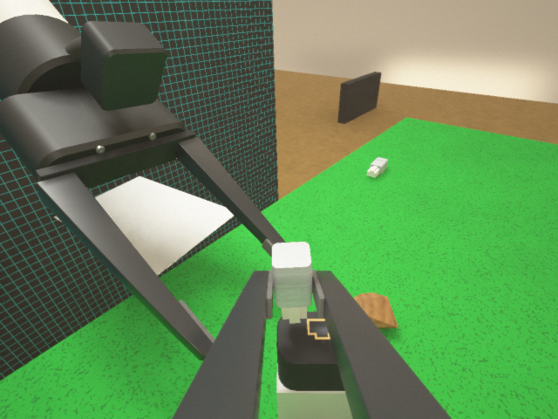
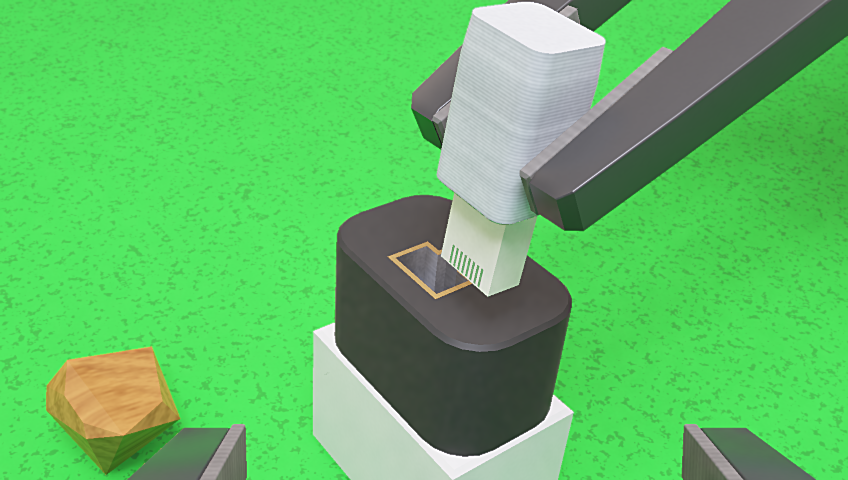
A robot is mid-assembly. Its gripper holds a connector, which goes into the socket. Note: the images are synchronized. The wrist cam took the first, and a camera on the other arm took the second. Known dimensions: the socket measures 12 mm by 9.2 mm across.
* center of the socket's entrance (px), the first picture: (321, 326)
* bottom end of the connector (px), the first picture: (294, 313)
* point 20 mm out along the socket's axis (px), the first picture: (323, 300)
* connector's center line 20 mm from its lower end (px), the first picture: (292, 287)
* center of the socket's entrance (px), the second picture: (431, 269)
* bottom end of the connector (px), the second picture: (479, 271)
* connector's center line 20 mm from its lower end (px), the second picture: (505, 163)
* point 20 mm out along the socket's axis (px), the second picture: (440, 171)
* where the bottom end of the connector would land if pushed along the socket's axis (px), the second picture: (473, 314)
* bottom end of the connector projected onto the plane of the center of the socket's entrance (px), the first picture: (294, 324)

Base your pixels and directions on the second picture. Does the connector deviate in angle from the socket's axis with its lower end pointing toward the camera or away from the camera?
toward

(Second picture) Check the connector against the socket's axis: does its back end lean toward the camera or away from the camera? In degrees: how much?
2° away

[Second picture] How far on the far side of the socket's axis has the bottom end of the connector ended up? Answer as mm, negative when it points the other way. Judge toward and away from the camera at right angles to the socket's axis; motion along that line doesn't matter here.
-10.9

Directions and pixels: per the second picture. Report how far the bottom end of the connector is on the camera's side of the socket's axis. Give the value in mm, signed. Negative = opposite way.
10.9

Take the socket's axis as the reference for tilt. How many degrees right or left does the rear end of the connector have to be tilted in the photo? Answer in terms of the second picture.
5° left.

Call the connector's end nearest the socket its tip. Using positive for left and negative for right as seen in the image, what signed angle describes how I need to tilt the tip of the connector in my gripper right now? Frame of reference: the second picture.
-5°

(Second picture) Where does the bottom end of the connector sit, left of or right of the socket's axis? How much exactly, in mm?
7.9 mm right

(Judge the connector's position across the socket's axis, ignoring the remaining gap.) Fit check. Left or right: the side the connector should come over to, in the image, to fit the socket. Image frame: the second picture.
Left
